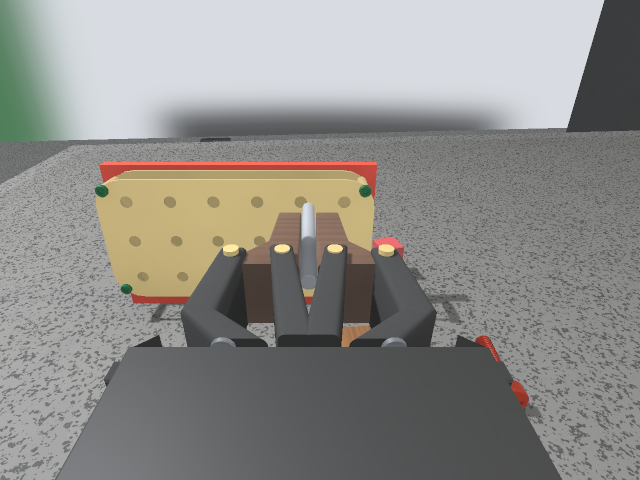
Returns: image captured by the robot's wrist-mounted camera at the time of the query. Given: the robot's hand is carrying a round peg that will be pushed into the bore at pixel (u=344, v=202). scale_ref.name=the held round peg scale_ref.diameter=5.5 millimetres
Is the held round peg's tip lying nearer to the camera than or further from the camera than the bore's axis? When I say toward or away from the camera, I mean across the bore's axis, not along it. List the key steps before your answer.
Tip at x=308, y=207, bore at x=344, y=202
Gap along the axis ≈ 19.5 mm
Pushed straight in, it lands at x=308, y=193
Its miss has a component of 12.8 px nearer to the camera
Scale that way ≈ 1.84 px/mm
Offset = 12.8 / 1.84 = 7.0 mm
=> Nearer
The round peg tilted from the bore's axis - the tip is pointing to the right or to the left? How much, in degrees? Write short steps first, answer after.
Tip at x=308, y=207
50 mm back along its center line: x=308, y=259
If it were straight, that would be at x=308, y=259
The difference has a component of 0.3 px to the right
At about 2.84 px/mm, that's 0.3 / 2.84 = 0.1 mm
Its rear end leans asin(0.1 / 50) = 0° that way
=> 0 degrees
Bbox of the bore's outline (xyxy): [338, 196, 350, 207]
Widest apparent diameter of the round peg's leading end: 10 px
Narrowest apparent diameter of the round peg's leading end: 9 px
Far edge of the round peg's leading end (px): x=309, y=212
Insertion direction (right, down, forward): [0.00, -0.45, 0.89]
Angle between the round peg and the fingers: 3 degrees
